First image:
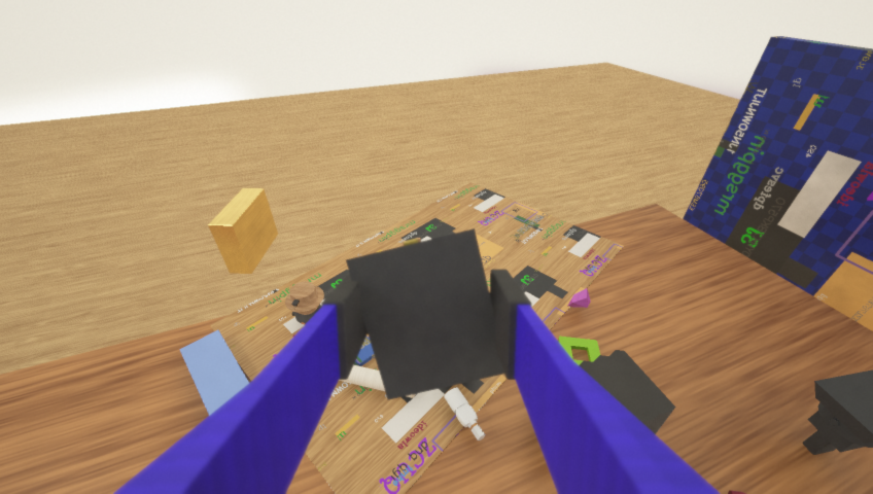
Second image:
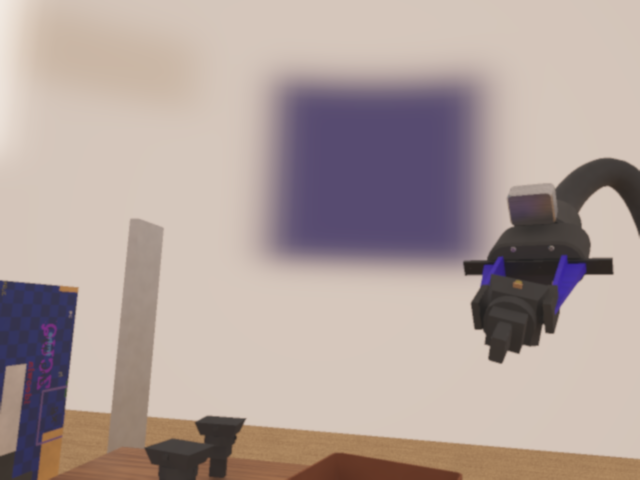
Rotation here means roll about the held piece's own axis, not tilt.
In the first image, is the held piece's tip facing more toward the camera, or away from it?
away
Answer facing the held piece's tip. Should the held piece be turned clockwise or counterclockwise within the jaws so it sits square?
counterclockwise
